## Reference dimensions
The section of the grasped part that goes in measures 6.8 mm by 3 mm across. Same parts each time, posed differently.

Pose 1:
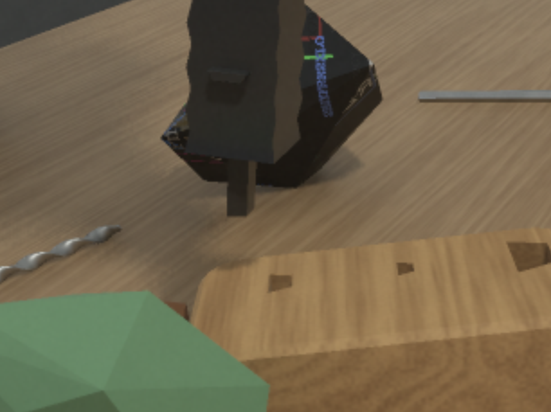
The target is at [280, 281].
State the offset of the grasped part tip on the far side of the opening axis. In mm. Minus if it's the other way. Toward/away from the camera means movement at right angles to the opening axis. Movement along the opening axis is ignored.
+1.9
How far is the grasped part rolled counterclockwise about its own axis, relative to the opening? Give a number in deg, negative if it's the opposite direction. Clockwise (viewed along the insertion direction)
-14.0
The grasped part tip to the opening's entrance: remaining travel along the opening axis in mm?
12.4 mm

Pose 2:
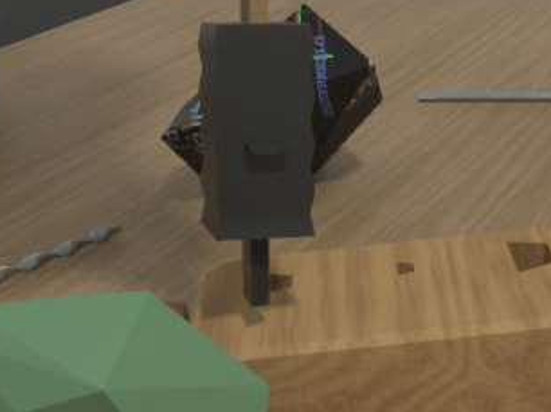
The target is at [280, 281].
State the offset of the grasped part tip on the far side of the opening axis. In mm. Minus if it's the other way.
-15.7
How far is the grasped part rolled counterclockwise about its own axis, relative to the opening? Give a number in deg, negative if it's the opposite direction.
+14.6
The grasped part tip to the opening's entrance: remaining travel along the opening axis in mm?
3.9 mm

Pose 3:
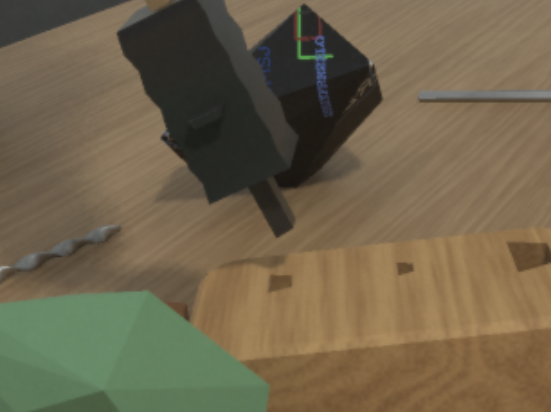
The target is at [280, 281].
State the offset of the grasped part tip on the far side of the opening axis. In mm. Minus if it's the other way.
+3.8
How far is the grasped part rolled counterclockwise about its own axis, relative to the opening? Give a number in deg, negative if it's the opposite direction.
-4.6
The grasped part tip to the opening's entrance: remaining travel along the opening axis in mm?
7.9 mm
